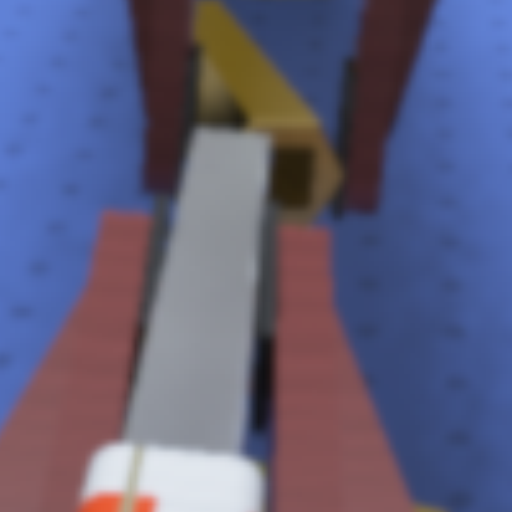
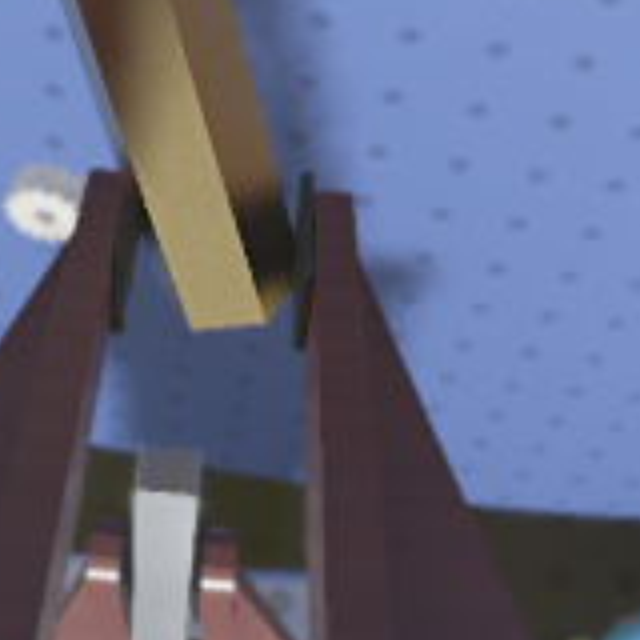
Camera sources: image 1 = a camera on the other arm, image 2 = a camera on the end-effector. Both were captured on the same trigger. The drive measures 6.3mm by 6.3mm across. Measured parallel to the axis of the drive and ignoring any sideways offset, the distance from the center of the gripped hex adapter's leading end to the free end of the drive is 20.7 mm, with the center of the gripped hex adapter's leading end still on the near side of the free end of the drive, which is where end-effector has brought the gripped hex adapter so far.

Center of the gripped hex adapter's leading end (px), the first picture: (280, 178)
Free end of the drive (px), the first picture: (229, 165)
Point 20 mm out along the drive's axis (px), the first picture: (241, 93)
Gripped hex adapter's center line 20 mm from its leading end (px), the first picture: (234, 111)
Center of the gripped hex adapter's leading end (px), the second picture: (232, 281)
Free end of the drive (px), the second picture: (168, 470)
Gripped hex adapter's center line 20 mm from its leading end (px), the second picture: (182, 124)
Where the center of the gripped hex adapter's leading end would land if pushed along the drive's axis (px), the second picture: (219, 409)
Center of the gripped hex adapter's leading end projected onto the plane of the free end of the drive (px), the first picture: (275, 262)
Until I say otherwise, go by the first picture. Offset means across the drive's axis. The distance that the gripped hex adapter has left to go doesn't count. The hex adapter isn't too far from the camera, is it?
Yes, it is.
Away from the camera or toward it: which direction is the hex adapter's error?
Away from the camera.
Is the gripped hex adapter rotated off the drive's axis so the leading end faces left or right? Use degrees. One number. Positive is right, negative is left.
+16.3
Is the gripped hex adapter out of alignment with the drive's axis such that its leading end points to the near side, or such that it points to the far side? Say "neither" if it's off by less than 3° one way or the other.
neither
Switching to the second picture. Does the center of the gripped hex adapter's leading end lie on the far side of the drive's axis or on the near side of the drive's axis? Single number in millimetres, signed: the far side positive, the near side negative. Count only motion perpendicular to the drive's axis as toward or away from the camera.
+8.6
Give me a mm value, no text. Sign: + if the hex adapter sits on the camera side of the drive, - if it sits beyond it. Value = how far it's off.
-8.6
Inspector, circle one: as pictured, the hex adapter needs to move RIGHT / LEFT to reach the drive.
Left
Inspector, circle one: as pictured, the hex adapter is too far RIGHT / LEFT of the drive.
Right
